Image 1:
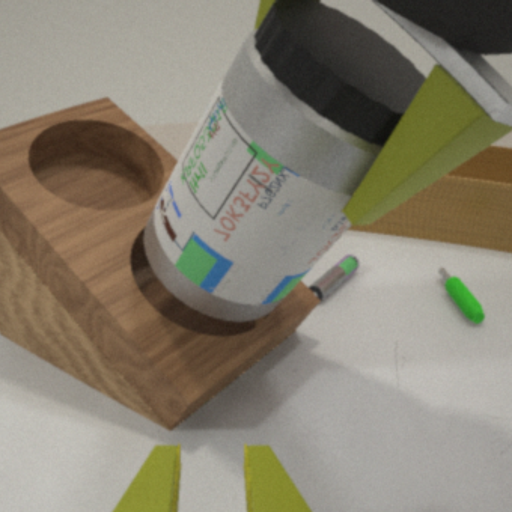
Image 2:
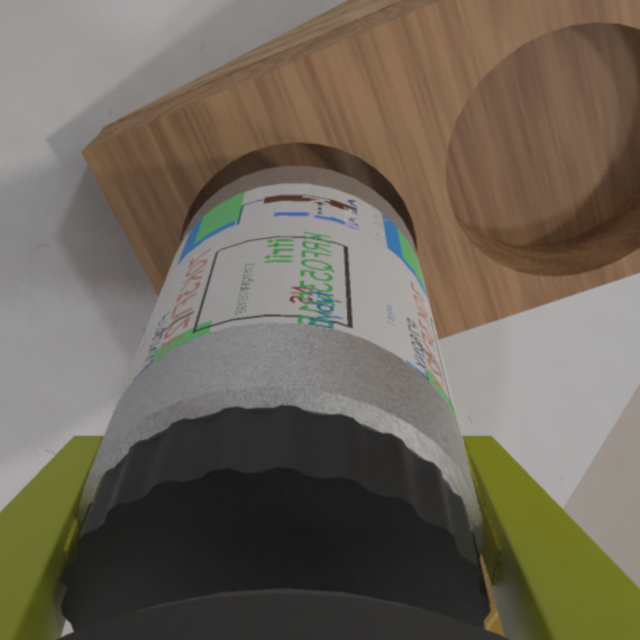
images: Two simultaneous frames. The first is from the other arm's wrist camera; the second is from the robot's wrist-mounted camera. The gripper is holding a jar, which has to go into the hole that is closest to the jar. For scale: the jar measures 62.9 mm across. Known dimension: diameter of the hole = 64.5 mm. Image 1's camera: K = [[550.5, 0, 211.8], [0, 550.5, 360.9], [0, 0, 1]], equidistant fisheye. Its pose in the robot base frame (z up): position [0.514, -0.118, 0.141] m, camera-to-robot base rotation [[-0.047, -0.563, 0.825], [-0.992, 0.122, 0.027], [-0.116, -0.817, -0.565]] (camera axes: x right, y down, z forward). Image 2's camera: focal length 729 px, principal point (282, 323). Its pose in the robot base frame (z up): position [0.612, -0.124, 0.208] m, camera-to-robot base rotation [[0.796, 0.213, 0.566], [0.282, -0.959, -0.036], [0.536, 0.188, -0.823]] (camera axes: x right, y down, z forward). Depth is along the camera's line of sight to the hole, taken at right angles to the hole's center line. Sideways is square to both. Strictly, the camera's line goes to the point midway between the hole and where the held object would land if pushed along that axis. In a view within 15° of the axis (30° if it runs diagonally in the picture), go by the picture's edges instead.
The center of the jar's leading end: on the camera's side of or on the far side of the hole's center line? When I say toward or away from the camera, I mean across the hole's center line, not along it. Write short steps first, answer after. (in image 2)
Image 2: leading end at (297, 279), hole at (298, 261)
Image 1: leading end at (215, 257), hole at (205, 270)
Let g be the gap along the axis, d the offset away from image 2's camera, and s the offset to the right in image 2
s ≈ -0.3 mm
In image 2 it looks 4.6 mm out along the axis: 0.39 g + 0.92 d = 4.6
In image 1 it looks 6.5 mm out along the axis: 0.69 g + 0.52 d + 0.5 s = 6.5
Solving: g = 8.6 mm, d = 1.3 mm
Answer: Far side
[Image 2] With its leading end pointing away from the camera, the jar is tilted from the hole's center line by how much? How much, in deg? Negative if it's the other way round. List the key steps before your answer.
Leading end at (297, 279)
50 mm back along its center line: (289, 394)
If it were straight, that would be at (298, 382)
The difference has a component of 12.3 px away from the camera
At about 4.16 px/mm, that's 12.3 / 4.16 = 3.0 mm
Its rear end leans asin(3.0 / 50) = 3° that way, so its leading end points towards the camera
Answer: -3
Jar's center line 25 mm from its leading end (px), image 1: (243, 218)
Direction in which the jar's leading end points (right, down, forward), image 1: [-0.41, 0.46, 0.79]
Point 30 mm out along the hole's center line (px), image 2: (298, 311)
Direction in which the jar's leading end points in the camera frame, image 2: [0.05, -0.52, 0.85]
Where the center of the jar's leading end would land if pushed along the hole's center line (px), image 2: (297, 266)
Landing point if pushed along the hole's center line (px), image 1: (208, 270)
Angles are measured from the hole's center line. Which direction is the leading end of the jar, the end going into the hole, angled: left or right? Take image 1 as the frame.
left
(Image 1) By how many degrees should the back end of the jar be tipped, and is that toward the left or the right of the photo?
4°, toward the left.
